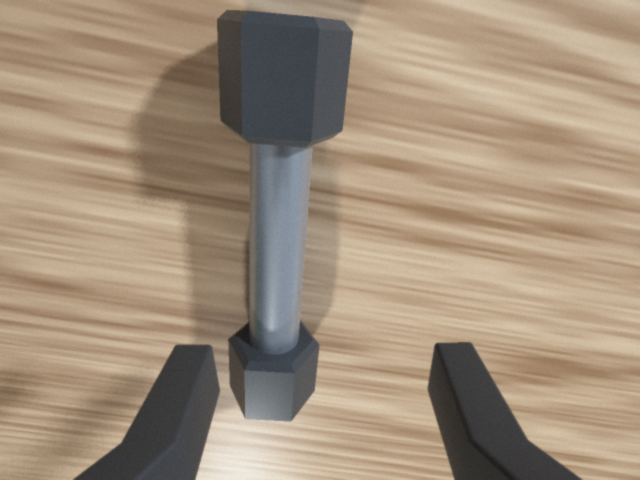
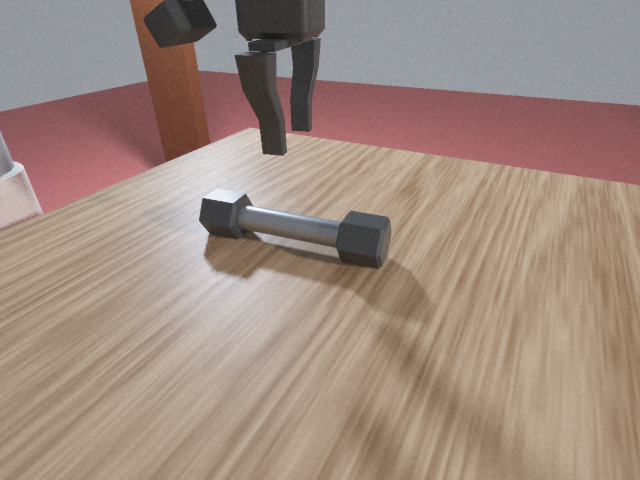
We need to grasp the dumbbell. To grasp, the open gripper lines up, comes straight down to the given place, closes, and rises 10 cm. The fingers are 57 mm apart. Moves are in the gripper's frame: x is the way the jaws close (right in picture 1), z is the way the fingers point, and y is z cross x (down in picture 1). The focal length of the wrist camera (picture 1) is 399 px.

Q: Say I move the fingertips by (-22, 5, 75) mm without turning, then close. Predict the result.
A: It's held firmly, and lifts cleanly.

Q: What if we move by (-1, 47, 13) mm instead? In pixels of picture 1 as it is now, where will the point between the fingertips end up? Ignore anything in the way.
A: (320, 437)

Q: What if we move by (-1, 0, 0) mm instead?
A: (317, 368)
